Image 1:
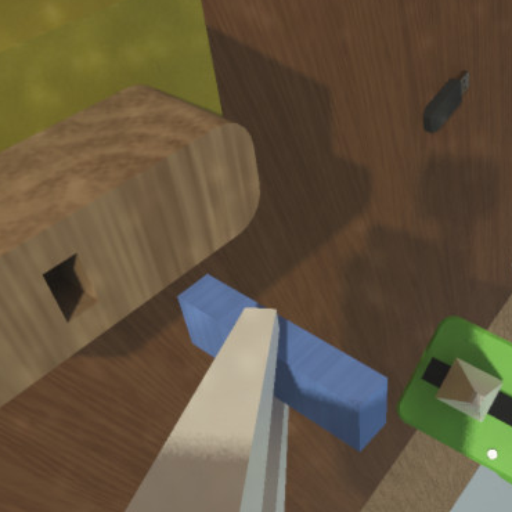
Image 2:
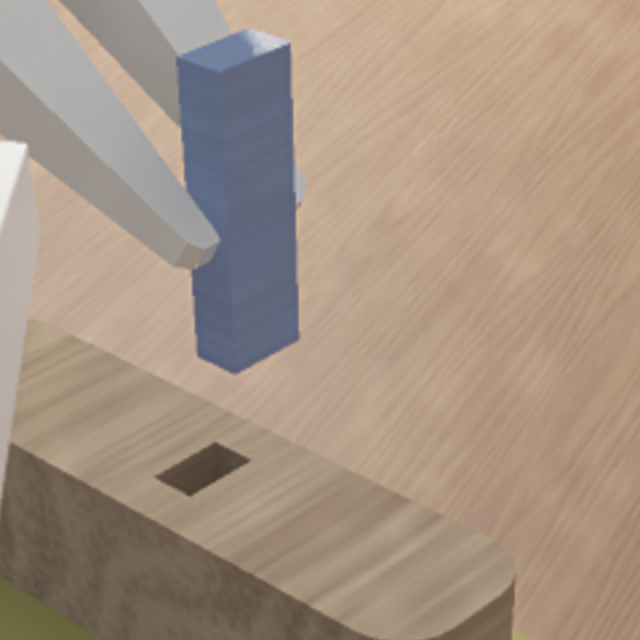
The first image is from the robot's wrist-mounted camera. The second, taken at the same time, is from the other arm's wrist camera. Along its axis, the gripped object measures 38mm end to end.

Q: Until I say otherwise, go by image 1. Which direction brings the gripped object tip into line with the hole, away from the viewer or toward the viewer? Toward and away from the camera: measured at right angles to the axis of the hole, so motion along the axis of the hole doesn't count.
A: toward

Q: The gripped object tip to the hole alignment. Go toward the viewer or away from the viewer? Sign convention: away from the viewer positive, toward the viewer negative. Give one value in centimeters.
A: -0.49

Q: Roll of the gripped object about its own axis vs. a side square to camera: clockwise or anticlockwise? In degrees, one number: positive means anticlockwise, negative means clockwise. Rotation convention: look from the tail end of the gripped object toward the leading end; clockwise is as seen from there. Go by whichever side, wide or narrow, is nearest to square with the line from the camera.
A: -30

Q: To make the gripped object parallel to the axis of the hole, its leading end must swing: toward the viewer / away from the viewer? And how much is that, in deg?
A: 0°
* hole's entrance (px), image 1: (72, 288)
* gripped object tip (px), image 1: (199, 309)
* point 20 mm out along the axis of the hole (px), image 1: (145, 338)
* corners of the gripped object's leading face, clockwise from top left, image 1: (177, 296), (207, 274), (219, 321), (192, 343)
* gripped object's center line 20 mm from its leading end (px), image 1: (285, 362)
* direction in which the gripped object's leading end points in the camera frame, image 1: [-0.79, -0.47, 0.41]
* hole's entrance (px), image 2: (202, 468)
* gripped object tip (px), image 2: (248, 348)
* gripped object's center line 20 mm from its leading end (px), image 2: (241, 197)
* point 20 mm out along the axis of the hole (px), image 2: (193, 336)
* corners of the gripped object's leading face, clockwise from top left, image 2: (196, 357), (260, 323), (299, 340), (235, 375)
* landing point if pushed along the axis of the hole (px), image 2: (255, 497)
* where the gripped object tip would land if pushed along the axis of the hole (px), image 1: (118, 259)
